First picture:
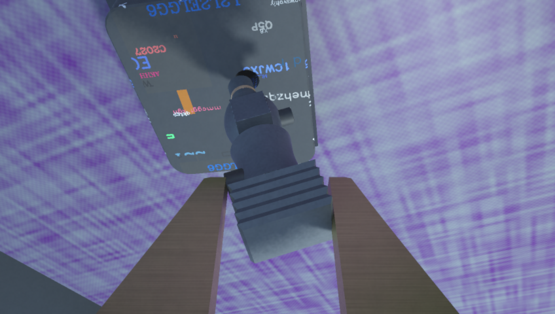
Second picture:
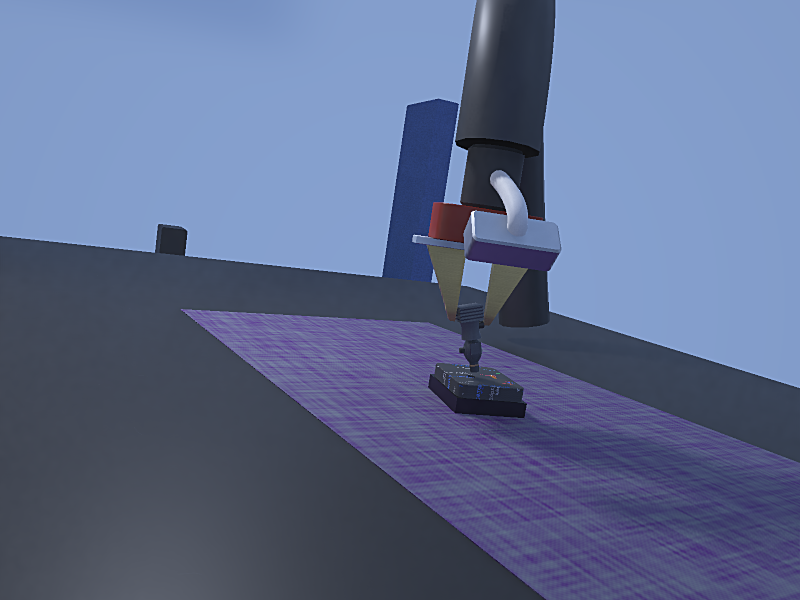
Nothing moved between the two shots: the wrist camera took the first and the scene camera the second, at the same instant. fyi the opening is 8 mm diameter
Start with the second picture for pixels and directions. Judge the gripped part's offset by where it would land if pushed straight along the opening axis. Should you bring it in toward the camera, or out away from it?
Out away from it
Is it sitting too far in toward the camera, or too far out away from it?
Too far in toward the camera
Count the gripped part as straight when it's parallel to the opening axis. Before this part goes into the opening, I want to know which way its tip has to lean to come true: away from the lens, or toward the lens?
Toward the lens
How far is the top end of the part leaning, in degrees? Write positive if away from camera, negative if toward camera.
-3°
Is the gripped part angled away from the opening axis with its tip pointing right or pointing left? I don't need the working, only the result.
Right
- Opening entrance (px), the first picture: [247, 80]
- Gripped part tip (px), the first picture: [240, 85]
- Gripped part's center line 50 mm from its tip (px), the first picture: [283, 213]
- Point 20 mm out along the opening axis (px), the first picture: [243, 121]
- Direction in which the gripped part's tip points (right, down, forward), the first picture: [-0.26, -0.70, 0.66]
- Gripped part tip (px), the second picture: [474, 371]
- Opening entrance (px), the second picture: [471, 376]
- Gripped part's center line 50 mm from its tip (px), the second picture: [468, 312]
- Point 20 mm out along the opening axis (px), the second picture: [475, 353]
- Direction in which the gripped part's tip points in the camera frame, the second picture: [0.12, 0.98, 0.14]
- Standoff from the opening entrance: 5 mm
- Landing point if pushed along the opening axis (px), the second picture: [473, 377]
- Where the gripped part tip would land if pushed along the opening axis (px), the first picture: [241, 76]
